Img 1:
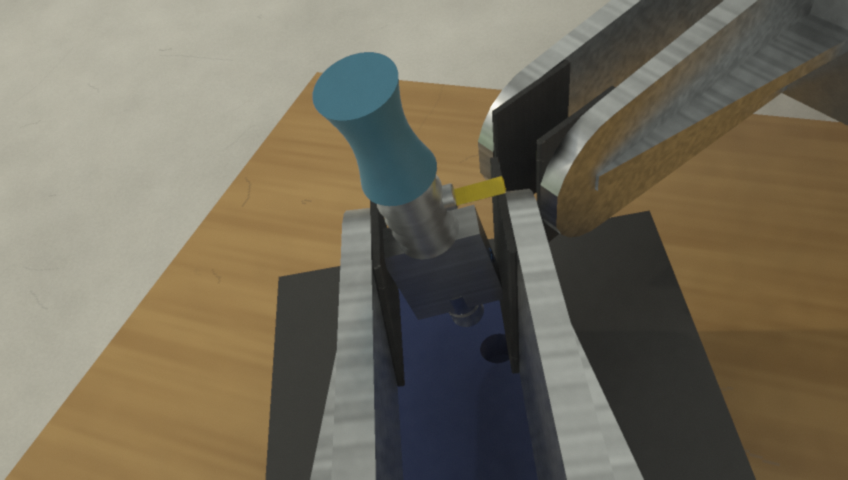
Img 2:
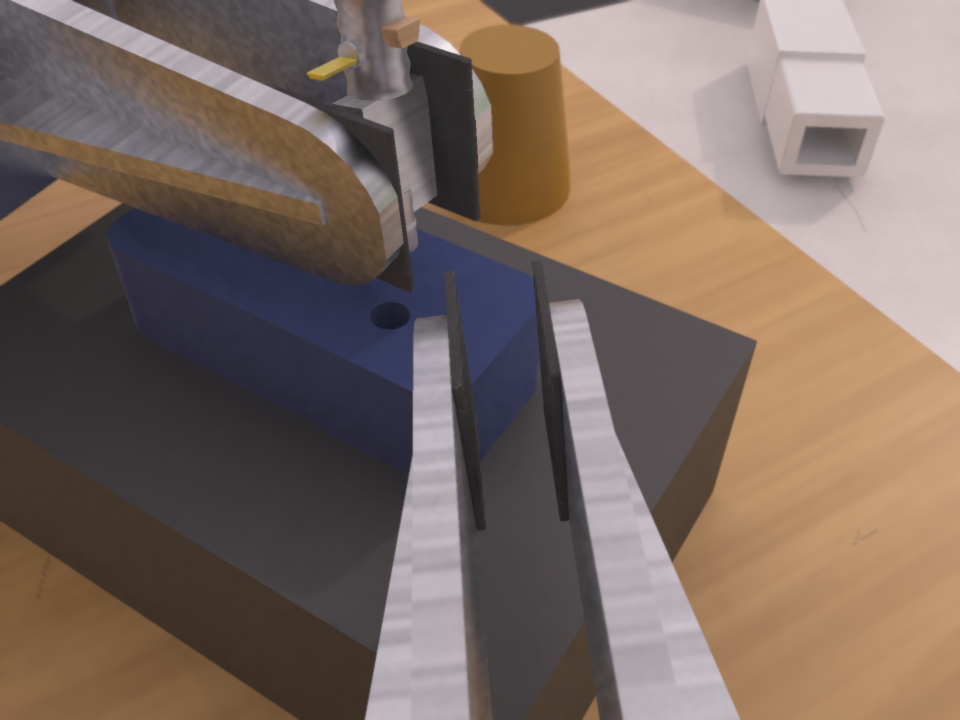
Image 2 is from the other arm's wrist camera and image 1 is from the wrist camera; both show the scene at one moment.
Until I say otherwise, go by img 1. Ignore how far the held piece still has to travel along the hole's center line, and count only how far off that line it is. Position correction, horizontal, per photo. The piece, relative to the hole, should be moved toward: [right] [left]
Right

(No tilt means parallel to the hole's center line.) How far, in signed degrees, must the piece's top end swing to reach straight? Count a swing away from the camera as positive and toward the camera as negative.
+9°

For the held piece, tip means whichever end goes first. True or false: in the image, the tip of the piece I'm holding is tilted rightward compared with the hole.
True

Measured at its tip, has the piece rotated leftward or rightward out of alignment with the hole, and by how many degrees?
Rightward, 7°
